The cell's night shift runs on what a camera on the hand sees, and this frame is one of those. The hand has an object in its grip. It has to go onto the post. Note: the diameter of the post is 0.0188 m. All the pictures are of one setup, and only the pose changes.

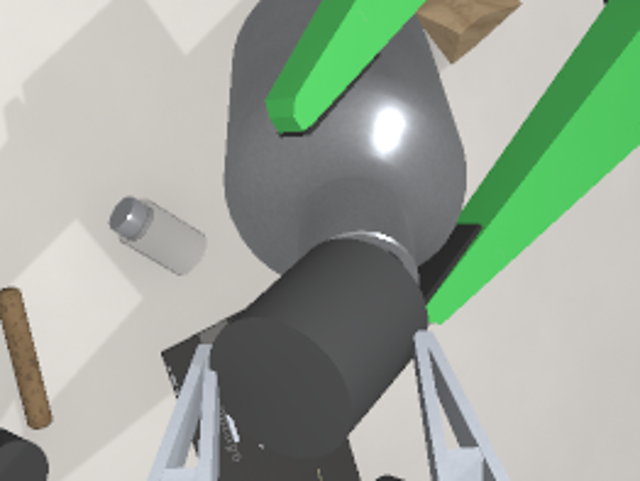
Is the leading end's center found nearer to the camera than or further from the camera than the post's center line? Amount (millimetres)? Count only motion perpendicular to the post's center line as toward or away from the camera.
0 mm
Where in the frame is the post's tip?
(359, 285)
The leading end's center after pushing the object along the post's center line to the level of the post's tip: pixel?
(359, 284)

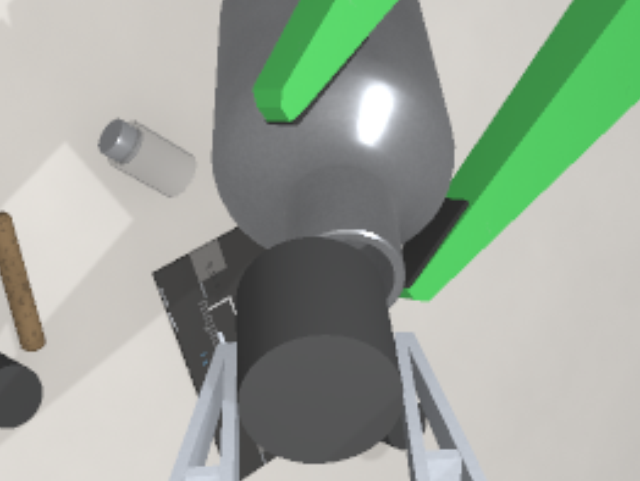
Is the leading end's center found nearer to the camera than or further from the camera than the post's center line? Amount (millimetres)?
nearer, 2 mm
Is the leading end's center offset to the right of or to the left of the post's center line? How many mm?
left, 6 mm
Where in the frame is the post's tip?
(346, 280)
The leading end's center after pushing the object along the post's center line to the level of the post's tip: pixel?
(309, 271)

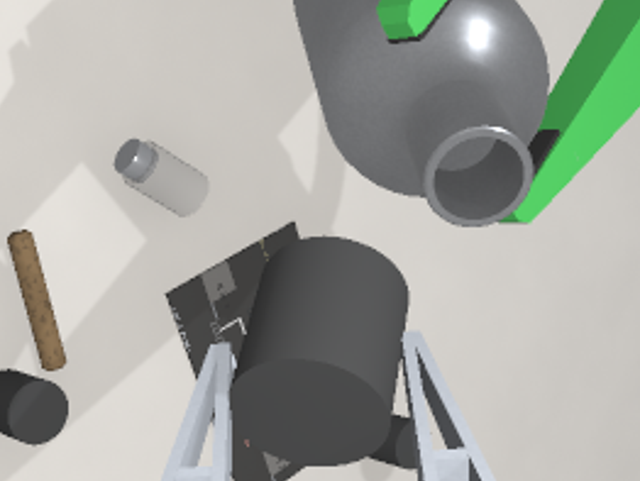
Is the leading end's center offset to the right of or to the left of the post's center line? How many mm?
left, 27 mm
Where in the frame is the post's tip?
(479, 179)
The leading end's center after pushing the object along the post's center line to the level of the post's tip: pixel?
(318, 221)

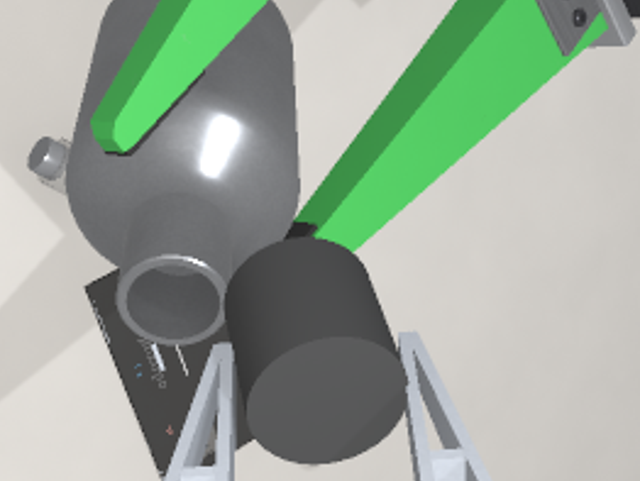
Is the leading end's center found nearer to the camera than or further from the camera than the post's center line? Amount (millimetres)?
nearer, 14 mm
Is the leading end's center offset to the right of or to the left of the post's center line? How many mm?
right, 19 mm
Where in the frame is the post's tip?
(173, 303)
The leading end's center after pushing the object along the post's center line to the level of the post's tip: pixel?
(295, 238)

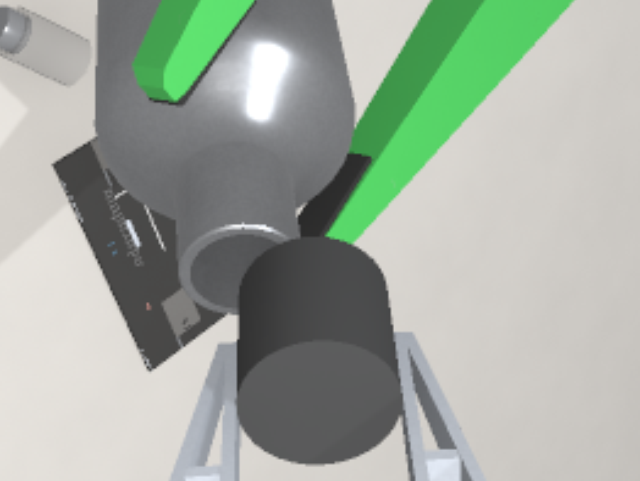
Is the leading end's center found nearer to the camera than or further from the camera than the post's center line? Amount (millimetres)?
further, 4 mm
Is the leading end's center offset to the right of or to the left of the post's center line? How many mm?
right, 10 mm
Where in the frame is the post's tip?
(242, 272)
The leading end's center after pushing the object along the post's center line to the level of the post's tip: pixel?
(311, 283)

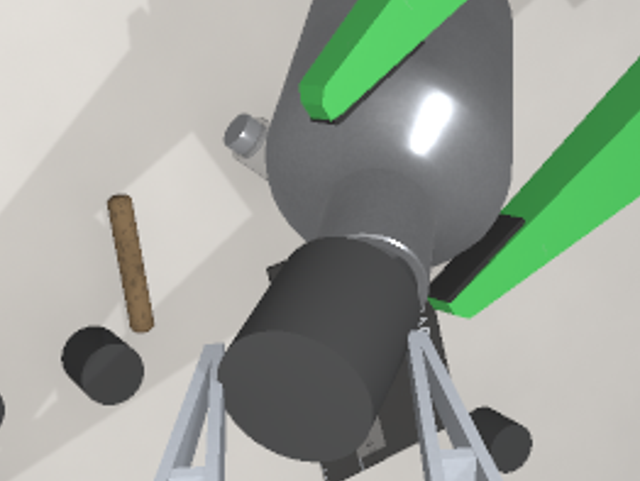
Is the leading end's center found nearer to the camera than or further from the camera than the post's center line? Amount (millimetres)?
0 mm
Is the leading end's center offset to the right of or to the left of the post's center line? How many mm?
left, 2 mm
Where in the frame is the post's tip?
(367, 286)
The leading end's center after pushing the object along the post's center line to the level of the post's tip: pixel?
(352, 286)

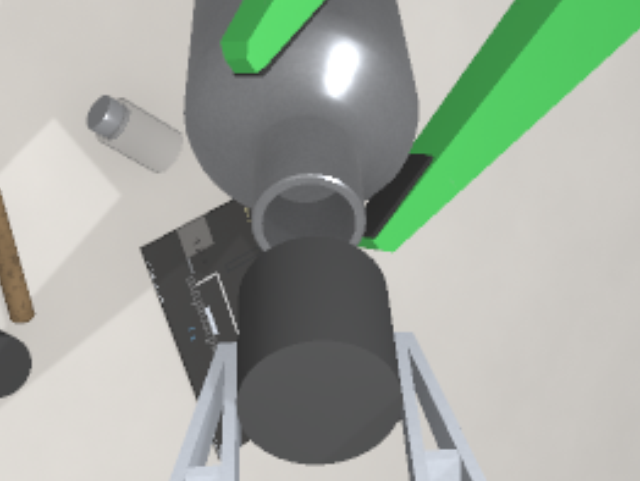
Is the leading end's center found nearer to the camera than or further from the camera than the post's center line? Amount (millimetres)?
0 mm
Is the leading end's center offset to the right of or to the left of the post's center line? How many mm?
0 mm
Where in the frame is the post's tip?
(309, 224)
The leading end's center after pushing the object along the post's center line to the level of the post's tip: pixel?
(309, 224)

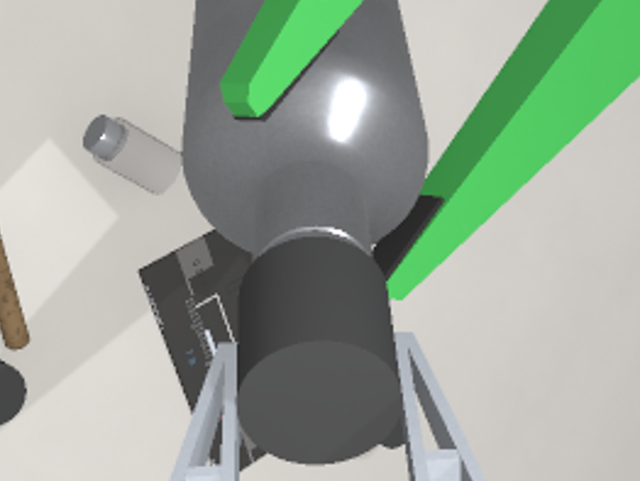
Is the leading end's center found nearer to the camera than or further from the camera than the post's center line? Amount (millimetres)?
0 mm
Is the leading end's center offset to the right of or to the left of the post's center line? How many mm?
0 mm
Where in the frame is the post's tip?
(313, 278)
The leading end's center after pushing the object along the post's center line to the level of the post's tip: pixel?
(312, 277)
